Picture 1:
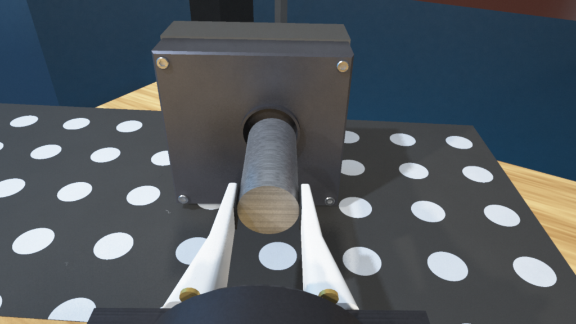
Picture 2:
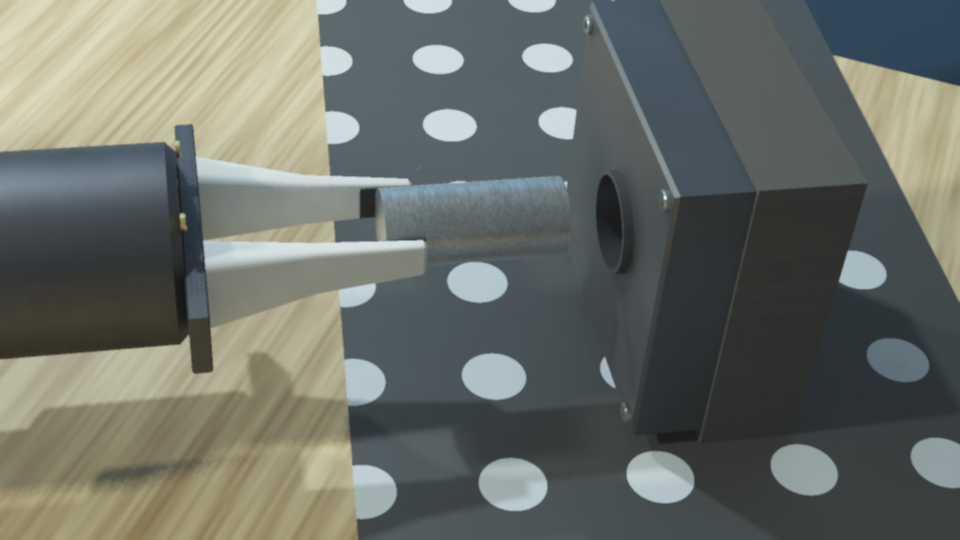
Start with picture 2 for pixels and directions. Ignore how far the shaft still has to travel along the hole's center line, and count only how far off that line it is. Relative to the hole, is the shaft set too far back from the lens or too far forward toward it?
Too far forward toward the lens, 4.7 mm.
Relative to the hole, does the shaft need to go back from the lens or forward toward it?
Back from the lens, 4.7 mm.
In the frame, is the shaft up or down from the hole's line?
It's up from the line in the frame.
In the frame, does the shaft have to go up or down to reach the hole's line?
It has to go down in the frame.
